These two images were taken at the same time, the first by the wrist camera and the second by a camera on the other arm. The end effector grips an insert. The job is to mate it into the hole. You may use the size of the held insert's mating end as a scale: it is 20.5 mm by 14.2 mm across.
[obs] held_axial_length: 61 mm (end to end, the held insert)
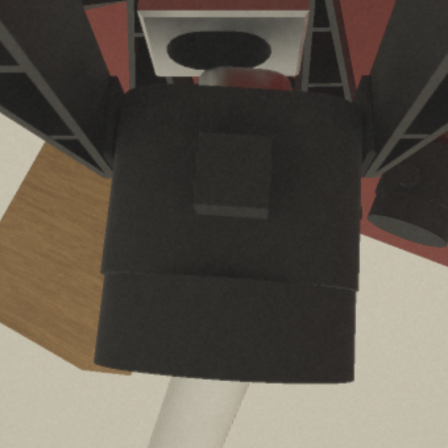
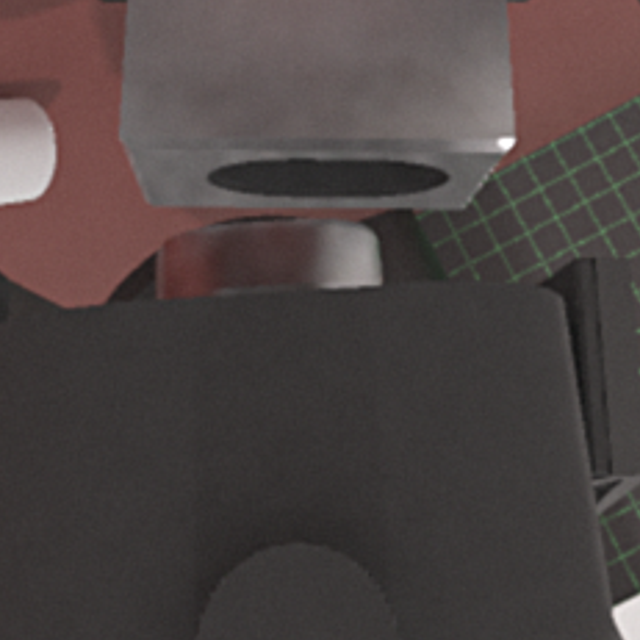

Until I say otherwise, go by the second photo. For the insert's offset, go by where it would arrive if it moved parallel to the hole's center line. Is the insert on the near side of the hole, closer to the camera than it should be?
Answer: Yes
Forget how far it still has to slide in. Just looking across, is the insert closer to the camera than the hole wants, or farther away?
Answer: closer
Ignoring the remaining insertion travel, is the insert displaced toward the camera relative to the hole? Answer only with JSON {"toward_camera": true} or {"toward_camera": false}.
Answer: {"toward_camera": true}
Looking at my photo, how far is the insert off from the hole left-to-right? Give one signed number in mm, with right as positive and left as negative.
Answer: -6 mm
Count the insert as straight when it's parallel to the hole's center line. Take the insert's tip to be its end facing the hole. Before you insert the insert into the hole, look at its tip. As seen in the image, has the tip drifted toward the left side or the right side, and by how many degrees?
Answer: The left side, 4 degrees
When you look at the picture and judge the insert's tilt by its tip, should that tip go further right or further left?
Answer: The tip should go further right.
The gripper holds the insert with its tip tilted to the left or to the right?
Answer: The tip is tilted to the left.
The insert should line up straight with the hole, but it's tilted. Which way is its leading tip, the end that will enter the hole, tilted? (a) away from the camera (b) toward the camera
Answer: a
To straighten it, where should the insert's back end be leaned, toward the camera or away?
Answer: It should be leaned away from the camera.
